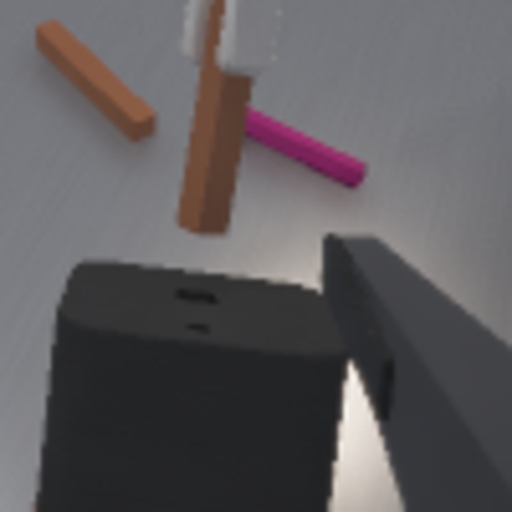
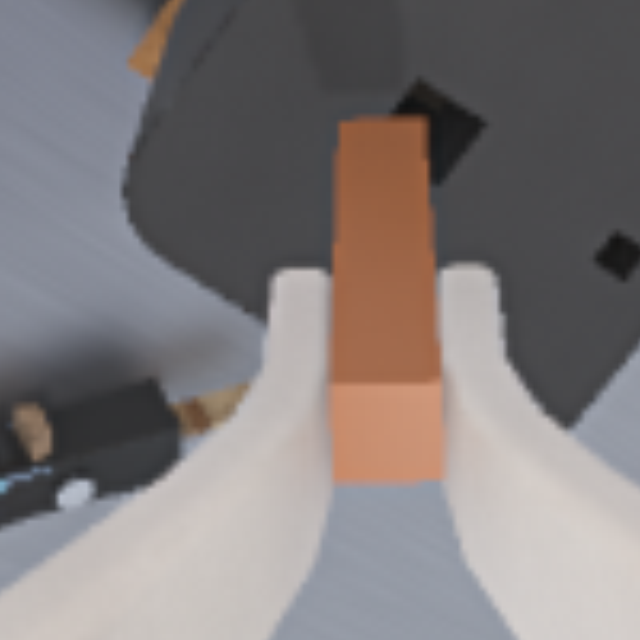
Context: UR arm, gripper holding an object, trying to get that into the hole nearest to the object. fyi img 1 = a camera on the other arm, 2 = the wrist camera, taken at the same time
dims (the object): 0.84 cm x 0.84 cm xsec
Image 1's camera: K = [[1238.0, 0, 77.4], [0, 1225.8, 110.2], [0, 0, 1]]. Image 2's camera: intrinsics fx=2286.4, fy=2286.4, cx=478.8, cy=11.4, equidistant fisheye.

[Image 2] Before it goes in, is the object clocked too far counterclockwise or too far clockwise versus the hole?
counterclockwise
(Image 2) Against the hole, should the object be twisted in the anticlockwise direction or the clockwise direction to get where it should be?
clockwise
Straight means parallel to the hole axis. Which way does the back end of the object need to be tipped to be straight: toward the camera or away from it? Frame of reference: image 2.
The back end needs to be tipped away from the camera.
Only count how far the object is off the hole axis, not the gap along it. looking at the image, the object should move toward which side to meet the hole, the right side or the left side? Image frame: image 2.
the right side
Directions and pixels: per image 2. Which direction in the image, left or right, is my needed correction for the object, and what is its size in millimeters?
Right, 5 mm
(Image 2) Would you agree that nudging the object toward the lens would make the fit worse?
Yes
